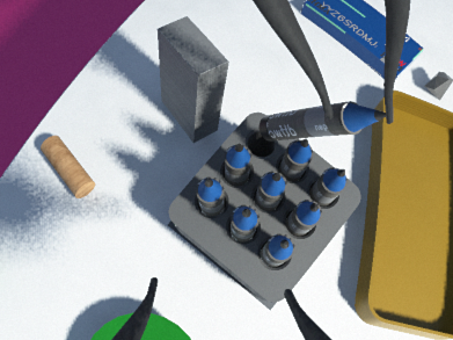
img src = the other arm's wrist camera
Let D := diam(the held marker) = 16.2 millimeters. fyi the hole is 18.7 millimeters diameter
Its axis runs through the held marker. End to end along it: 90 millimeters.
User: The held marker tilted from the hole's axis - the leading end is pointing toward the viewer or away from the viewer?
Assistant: away

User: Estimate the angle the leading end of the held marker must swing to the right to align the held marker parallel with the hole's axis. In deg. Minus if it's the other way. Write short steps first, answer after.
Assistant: Leading end at [269, 128]
50 mm back along its center line: [325, 120]
If it were straight, that would be at [278, 90]
The difference has a component of 53.7 px to the right
At about 1.99 px/mm, that's 53.7 / 1.99 = 27.0 mm
Its rear end leans asin(27.0 / 50) = 33° that way, so its leading end points to the left
Answer: 33
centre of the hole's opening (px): [261, 143]
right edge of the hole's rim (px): [275, 146]
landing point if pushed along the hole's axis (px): [265, 143]
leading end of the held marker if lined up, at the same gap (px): [264, 128]
